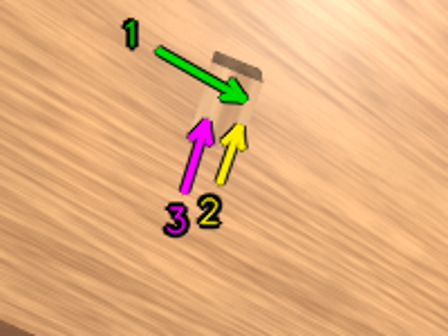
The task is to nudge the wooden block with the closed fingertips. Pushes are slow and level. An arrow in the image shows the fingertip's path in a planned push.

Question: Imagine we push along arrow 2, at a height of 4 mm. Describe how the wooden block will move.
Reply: It slides, and turns counterclockwise by about 20° (seen from above).
